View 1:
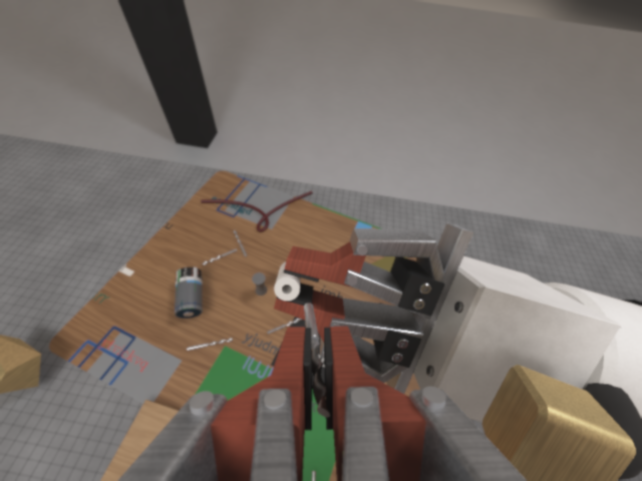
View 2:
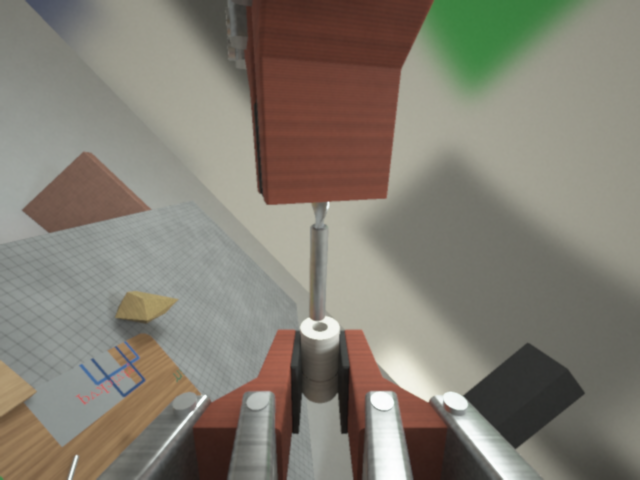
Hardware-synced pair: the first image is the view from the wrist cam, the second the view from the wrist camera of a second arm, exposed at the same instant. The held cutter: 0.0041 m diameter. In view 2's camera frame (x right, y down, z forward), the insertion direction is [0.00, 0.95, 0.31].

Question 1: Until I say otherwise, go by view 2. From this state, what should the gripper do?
Tilt the held cutter's tail end 4 degrees away from the camera, pivoting on its leading end. Shift the held cutter 1 mm right and 11 mm away from the camera. Then push it straight in.
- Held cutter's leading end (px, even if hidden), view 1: (308, 306)
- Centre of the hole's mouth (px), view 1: (286, 289)
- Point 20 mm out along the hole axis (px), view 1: (282, 310)
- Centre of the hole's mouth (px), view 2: (320, 326)
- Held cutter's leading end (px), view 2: (317, 317)
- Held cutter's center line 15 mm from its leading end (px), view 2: (318, 264)
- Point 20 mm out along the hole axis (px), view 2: (320, 265)
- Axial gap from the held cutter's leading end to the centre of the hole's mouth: 10 mm
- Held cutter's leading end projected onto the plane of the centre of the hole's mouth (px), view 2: (317, 351)
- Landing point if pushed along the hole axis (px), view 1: (308, 296)
